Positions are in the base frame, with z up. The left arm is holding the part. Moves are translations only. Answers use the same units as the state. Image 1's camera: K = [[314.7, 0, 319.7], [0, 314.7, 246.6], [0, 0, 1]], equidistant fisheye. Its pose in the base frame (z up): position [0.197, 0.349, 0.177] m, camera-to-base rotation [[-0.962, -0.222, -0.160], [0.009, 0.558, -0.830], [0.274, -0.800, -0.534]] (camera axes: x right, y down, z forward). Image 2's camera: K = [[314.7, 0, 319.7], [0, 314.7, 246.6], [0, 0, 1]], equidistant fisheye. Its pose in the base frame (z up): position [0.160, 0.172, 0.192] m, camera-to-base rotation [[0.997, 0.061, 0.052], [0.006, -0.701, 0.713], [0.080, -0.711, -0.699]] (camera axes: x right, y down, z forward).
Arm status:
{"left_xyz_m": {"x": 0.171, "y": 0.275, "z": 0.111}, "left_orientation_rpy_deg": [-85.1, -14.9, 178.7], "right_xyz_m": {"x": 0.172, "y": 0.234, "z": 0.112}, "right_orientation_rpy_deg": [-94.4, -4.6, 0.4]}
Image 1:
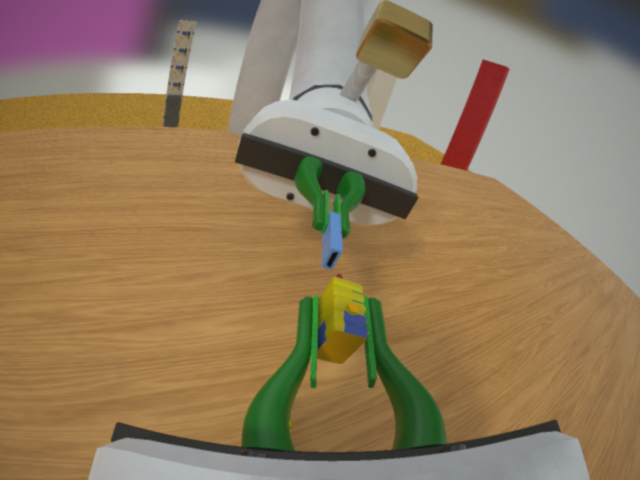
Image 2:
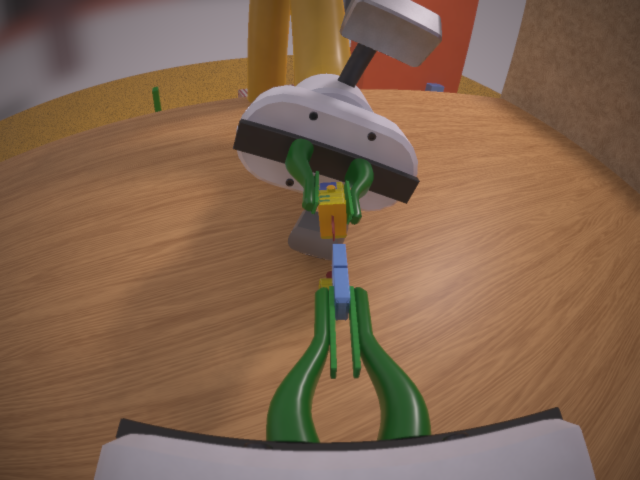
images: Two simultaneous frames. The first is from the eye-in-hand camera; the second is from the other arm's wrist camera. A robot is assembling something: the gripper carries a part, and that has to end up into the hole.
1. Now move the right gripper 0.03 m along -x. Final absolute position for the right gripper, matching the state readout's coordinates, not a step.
{"x": 0.142, "y": 0.234, "z": 0.112}
